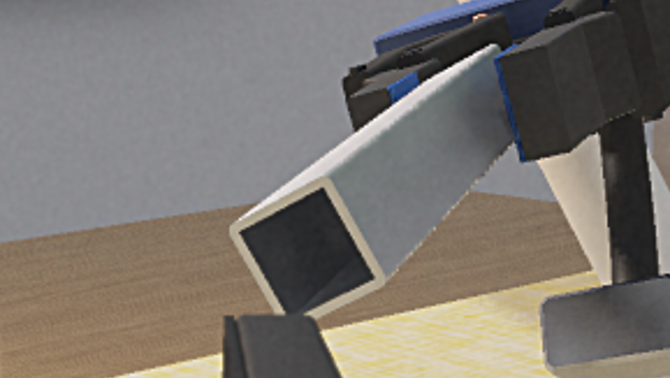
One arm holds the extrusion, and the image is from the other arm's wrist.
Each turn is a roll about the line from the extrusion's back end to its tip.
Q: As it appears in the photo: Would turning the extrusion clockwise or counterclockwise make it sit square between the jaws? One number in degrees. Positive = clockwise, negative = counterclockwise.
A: 14

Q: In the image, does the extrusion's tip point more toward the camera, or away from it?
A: Toward
